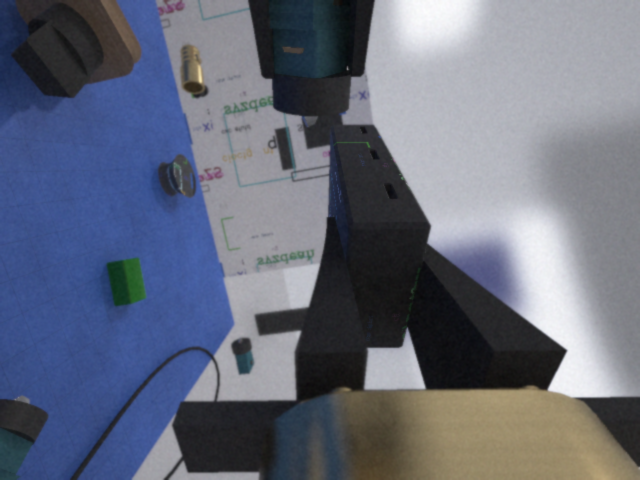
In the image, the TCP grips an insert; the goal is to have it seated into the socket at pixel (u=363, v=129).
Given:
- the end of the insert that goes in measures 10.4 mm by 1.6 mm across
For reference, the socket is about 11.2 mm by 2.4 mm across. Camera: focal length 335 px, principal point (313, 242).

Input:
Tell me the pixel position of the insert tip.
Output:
(310, 125)
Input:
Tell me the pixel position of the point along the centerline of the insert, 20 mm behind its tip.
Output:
(311, 59)
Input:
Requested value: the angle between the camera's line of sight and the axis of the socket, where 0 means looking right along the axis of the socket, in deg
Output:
74
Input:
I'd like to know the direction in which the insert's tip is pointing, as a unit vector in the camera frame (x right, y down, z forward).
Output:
[-0.02, 0.82, 0.57]
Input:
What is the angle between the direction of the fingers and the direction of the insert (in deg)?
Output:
5
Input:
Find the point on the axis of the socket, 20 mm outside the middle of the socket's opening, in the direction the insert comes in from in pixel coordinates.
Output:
(367, 85)
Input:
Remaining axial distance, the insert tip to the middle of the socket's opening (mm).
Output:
16.0 mm
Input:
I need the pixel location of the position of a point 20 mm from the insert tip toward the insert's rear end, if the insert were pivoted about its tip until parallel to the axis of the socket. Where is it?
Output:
(310, 59)
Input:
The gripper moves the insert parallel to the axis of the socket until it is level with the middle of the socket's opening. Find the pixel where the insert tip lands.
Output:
(311, 169)
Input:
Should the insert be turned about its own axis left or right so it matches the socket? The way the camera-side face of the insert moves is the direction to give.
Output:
right
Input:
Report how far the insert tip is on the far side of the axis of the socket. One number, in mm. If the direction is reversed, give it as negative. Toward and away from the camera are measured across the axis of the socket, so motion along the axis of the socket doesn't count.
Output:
-50.6
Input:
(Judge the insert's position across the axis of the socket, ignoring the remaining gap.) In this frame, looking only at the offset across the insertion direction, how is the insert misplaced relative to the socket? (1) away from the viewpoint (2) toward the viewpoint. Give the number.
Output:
2
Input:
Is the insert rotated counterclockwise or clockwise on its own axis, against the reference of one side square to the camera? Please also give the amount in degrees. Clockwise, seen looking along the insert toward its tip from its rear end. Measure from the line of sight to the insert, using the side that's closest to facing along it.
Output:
30 degrees clockwise
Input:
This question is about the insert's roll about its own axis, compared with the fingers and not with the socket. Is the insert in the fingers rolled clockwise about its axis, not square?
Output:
yes
